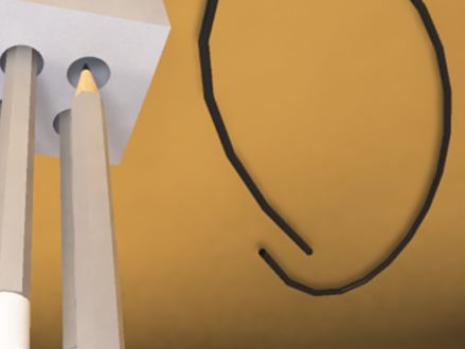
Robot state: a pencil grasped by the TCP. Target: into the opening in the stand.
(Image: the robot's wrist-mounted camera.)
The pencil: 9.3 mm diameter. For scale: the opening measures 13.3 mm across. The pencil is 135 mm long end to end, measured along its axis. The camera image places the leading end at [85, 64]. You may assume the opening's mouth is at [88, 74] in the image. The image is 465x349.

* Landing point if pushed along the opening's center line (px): [85, 64]
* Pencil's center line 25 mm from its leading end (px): [88, 119]
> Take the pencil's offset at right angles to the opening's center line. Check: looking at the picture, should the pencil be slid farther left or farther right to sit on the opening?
Farther right
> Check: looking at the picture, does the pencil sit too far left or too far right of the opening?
Too far left
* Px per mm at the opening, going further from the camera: 2.6
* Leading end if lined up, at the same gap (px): [88, 74]
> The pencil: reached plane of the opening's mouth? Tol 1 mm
Yes
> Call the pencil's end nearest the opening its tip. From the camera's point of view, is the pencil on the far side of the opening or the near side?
The near side
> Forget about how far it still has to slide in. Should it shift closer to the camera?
No
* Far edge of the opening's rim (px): [89, 91]
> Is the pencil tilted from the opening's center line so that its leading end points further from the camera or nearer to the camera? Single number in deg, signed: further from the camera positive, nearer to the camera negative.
0
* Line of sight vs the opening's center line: 37°
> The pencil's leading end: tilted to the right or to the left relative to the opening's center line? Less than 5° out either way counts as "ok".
ok
